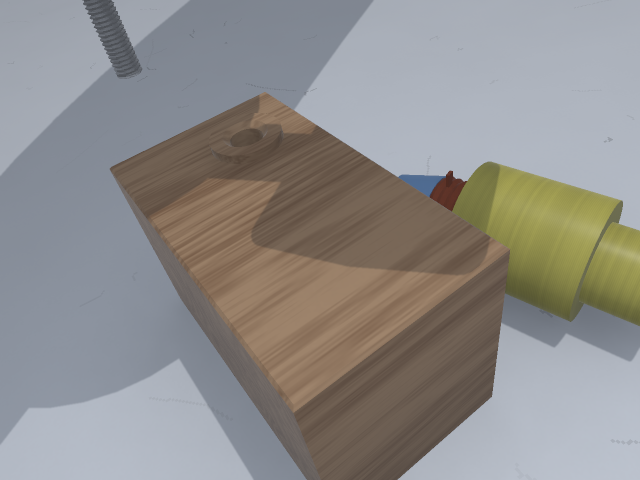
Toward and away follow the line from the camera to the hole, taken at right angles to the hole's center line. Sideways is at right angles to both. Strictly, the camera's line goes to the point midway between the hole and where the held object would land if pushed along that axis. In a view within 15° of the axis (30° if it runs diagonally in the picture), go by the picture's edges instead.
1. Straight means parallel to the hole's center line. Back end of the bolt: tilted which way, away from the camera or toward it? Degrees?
Away from the camera, 4.0°
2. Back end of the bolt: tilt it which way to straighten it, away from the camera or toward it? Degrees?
Toward the camera, 4.0°
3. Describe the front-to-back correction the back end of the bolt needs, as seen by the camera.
Leaning toward the camera
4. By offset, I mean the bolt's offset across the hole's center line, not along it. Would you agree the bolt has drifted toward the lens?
No
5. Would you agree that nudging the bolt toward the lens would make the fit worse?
No
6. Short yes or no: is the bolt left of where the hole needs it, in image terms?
Yes
